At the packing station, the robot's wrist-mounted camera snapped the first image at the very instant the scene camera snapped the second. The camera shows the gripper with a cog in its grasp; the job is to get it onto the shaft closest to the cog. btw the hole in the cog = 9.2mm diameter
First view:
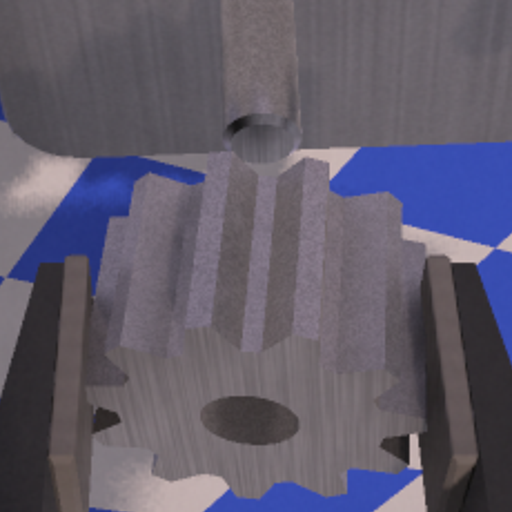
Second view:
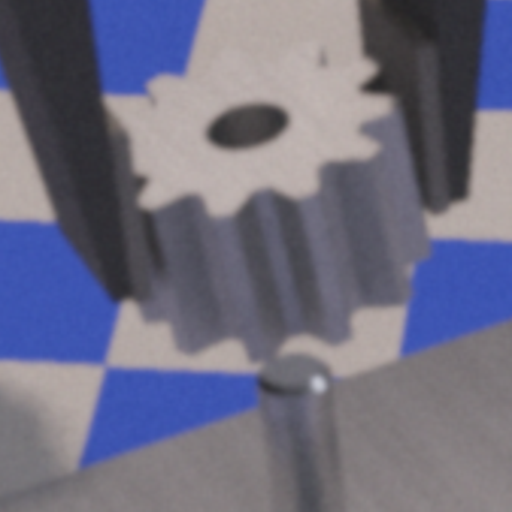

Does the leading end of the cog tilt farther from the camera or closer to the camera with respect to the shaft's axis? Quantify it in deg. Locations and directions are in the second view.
2° farther

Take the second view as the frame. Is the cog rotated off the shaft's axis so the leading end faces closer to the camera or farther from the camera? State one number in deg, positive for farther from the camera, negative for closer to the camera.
+2

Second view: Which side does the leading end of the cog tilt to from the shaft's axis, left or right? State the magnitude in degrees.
6° right

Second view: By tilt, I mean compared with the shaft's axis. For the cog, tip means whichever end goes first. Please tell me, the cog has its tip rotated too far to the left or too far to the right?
Too far to the right.

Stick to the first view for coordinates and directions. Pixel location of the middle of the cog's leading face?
(265, 250)

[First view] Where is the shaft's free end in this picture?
(262, 144)

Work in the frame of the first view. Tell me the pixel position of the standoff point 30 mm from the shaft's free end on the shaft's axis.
(271, 401)

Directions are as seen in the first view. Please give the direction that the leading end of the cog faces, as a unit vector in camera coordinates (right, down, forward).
[0.11, -0.72, 0.69]

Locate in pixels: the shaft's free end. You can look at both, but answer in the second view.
(293, 369)

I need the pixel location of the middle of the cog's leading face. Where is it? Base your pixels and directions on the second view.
(284, 273)

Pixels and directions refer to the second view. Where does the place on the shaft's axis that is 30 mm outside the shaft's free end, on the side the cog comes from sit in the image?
(263, 129)

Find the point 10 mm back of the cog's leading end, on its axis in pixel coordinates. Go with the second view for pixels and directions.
(264, 196)

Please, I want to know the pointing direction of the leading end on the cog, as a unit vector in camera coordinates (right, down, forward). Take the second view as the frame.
[0.17, 0.72, 0.68]

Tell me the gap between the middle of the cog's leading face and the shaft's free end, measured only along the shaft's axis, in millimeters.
12.8

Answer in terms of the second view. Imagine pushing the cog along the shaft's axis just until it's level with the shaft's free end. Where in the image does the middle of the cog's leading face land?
(296, 373)

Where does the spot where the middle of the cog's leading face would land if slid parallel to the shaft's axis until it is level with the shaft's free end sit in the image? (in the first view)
(261, 149)
